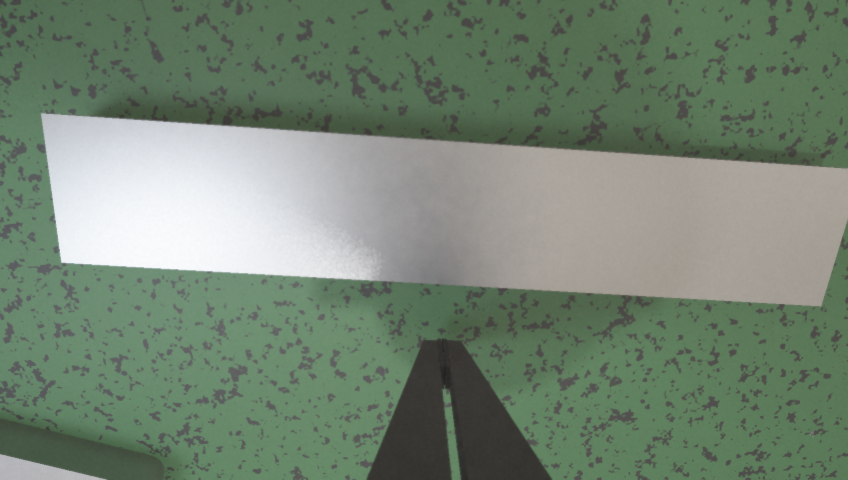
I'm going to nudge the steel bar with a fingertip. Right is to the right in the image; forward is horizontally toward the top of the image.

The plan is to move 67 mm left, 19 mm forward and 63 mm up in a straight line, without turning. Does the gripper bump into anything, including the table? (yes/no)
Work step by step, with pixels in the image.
Path of the gripper's tip: [441, 348] to [116, 418]
Height above the table: 9 mm to 72 mm
Nothing is in the way.
Answer: no
